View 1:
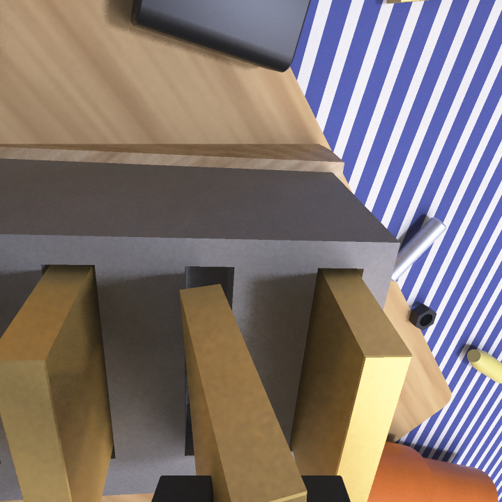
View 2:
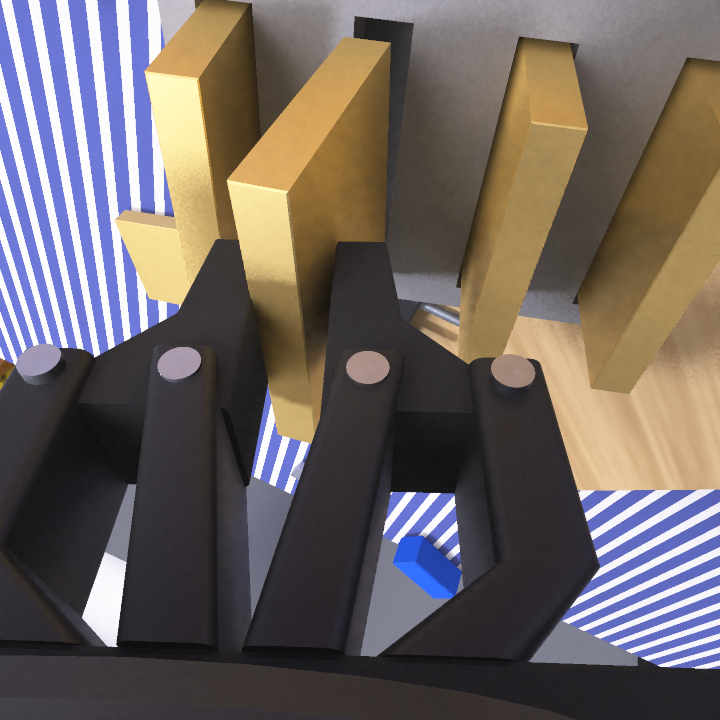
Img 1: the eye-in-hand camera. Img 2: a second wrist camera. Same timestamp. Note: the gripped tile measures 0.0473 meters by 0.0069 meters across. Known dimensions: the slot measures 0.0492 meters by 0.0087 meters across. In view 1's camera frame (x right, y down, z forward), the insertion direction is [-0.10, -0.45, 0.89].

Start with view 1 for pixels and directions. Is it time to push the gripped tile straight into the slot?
Not yet. Tilt the gripped tile's back end 10° to the left, pivoting on its leading end. Roll it 4° clockwise, as seen from its back end. Then guide it straight in.
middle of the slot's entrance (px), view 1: [206, 373]
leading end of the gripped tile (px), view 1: [206, 391]
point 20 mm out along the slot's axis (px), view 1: [207, 461]
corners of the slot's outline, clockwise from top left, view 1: [184, 266], [234, 266], [223, 454], [184, 455]
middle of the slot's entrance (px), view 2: [371, 169]
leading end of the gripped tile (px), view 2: [367, 185]
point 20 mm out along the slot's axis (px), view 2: [354, 239]
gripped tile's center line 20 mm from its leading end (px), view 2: [327, 257]
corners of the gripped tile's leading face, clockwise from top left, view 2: [344, 36], [391, 42], [383, 291], [350, 284]
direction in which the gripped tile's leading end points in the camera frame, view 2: [0.31, -0.73, 0.62]
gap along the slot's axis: 5 mm
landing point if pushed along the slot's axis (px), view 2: [371, 169]
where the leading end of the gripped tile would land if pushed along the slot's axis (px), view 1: [206, 373]
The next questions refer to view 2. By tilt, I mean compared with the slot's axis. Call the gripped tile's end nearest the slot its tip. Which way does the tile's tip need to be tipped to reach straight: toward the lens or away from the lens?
Away from the lens, by 2°.
